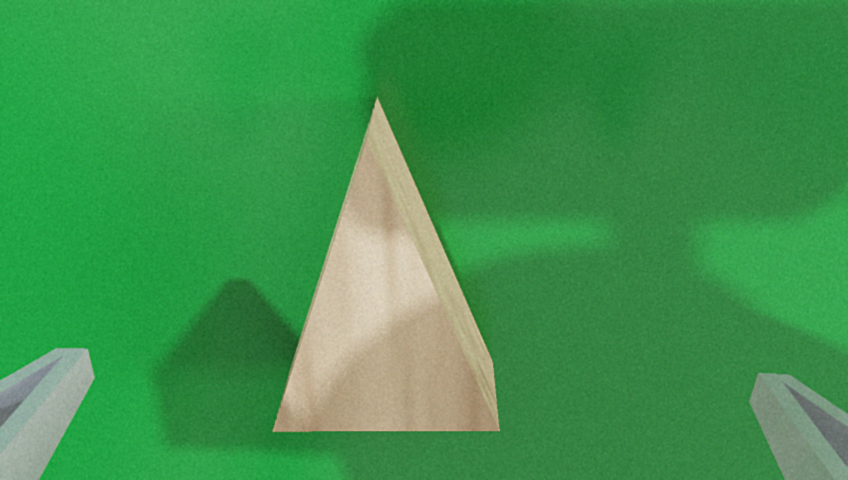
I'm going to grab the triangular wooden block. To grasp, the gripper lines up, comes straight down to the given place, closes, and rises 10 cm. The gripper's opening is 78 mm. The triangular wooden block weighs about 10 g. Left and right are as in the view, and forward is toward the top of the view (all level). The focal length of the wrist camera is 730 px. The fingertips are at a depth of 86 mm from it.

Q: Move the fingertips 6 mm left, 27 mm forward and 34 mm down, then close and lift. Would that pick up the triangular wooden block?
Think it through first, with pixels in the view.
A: Open fingertips: (109, 63) and (664, 82)
Their height above the table: 7 mm
Way in: clear.
Between the pads: nothing. They close 4 mm to the side of it.
Answer: No

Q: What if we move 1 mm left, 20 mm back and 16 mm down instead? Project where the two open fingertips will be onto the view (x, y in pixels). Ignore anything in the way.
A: (162, 398) and (680, 417)

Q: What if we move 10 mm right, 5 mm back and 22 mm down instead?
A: (225, 296) and (756, 315)

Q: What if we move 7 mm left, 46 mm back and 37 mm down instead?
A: (185, 432) and (590, 447)
